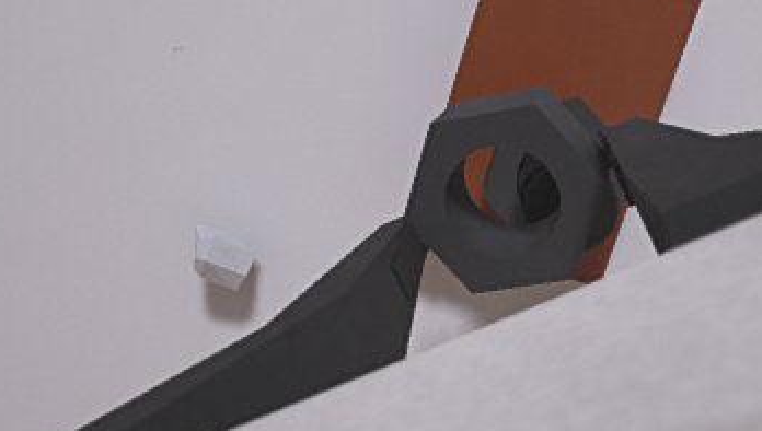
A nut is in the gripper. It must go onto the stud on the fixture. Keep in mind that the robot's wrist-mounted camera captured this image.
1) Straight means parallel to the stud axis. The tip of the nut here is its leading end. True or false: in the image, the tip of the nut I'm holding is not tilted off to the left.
True

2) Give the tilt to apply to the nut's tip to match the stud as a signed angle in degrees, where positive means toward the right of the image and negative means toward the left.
-10°

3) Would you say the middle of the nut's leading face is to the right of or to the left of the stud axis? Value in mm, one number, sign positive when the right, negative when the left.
-11.0

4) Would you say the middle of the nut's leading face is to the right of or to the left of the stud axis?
Left

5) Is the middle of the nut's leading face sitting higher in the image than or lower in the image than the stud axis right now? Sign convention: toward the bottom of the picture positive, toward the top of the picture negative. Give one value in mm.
-7.7

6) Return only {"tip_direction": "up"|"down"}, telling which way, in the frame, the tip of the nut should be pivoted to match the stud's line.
{"tip_direction": "down"}

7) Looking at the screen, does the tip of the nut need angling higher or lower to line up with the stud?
Lower

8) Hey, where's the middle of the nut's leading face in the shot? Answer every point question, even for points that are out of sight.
(516, 175)

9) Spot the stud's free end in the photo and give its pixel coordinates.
(571, 208)

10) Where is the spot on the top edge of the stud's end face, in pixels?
(571, 163)

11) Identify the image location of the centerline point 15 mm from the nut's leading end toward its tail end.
(504, 199)

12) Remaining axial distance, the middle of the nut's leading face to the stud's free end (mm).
Unclear when looking along the axis: roughly 0 to 14 mm. A side view would settle it.

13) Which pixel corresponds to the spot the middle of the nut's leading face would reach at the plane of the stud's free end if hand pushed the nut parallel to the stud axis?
(515, 170)

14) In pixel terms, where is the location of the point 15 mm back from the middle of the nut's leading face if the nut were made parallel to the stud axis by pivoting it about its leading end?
(518, 191)
